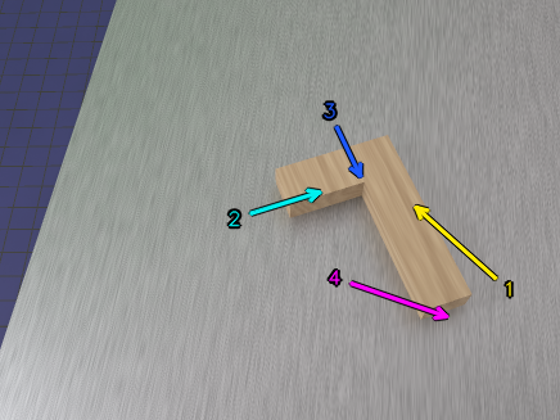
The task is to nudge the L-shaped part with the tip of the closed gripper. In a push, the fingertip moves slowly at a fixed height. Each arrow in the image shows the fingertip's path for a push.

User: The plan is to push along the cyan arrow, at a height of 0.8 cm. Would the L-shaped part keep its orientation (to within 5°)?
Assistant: No.

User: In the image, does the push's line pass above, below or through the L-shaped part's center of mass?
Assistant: Above it

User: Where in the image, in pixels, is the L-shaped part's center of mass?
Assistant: (377, 209)

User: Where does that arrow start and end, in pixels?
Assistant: From (251, 213) to (319, 192)
